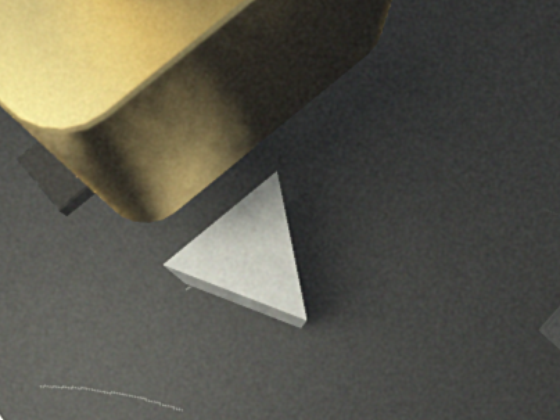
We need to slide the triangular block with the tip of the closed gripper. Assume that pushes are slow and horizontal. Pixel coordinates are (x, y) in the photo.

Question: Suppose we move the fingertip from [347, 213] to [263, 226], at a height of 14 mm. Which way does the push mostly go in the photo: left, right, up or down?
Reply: left

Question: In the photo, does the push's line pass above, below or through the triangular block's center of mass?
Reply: Above it

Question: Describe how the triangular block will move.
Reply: It slides, and turns counterclockwise by about 40° (seen from above).
